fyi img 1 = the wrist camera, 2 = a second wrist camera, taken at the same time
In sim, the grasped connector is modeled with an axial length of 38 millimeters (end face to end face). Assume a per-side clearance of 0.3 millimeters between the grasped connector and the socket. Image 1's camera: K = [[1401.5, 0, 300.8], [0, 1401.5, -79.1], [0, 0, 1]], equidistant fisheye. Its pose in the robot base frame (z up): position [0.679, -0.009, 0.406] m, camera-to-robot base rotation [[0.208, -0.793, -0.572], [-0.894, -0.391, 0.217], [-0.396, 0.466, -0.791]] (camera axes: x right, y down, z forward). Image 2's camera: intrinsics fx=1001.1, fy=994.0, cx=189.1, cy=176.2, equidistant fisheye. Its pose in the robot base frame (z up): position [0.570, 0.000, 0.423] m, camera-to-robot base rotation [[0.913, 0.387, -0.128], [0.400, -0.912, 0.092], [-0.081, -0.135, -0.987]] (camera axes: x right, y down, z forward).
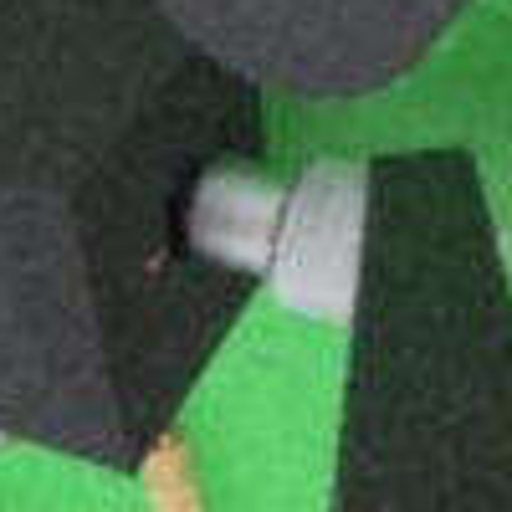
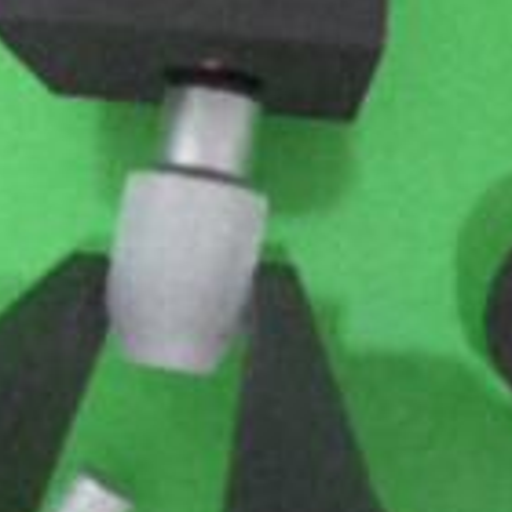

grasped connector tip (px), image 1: [201, 200]
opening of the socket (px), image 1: [191, 208]
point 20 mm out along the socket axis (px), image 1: [342, 244]
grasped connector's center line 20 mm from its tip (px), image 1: [352, 245]
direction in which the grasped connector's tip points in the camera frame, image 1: [-0.92, -0.20, 0.35]
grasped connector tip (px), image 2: [215, 86]
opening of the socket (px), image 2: [216, 79]
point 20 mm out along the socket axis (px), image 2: [200, 228]
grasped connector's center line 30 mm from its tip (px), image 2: [175, 306]
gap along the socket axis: 0.0005 m
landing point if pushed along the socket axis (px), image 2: [216, 82]
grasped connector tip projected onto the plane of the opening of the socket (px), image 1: [198, 199]

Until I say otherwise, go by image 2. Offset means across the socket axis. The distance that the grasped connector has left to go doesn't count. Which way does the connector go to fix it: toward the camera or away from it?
Toward the camera, 1.9 mm.

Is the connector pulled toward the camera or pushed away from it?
pushed

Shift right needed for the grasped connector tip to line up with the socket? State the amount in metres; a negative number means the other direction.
-0.0001

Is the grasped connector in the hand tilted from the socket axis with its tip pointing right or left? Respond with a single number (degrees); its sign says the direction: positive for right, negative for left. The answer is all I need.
+4

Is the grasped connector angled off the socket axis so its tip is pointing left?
no
